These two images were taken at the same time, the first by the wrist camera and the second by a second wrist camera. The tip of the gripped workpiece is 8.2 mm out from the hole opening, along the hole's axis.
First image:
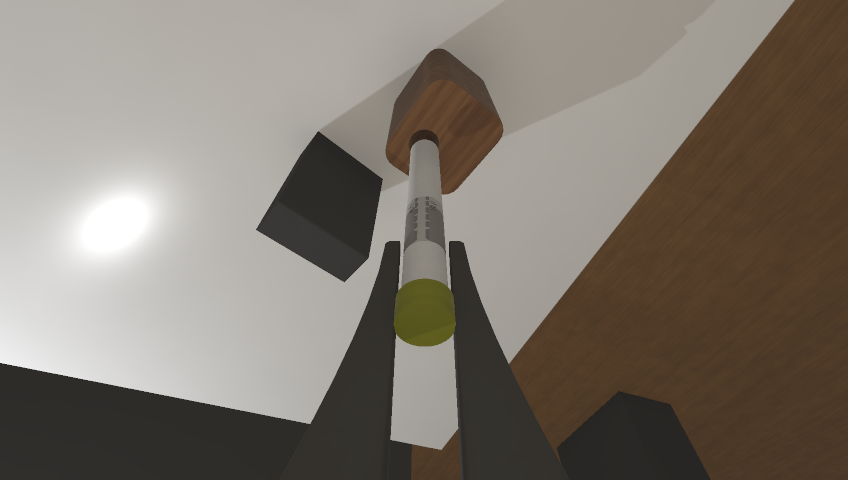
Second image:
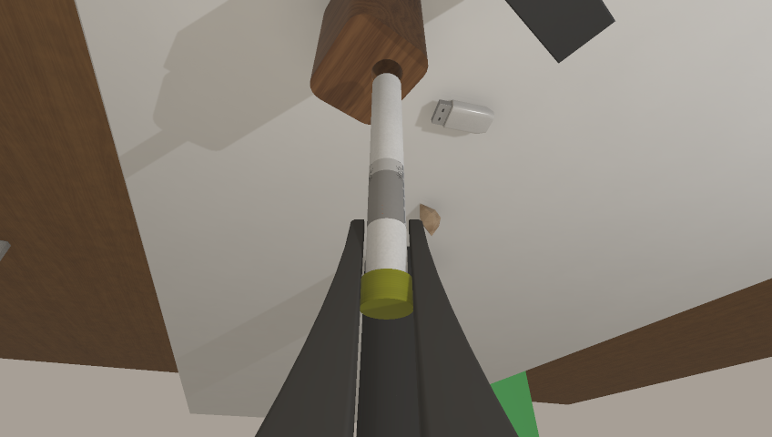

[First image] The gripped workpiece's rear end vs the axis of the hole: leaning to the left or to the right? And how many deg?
0°
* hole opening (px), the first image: (424, 144)
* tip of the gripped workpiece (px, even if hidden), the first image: (424, 152)
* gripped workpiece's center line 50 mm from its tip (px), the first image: (424, 209)
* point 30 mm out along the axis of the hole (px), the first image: (424, 173)
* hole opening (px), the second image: (386, 74)
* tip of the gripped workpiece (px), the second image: (386, 84)
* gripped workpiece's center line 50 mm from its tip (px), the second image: (386, 167)
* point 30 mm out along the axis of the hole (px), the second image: (386, 117)
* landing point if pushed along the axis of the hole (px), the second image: (386, 73)
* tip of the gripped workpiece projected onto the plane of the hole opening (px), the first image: (424, 144)
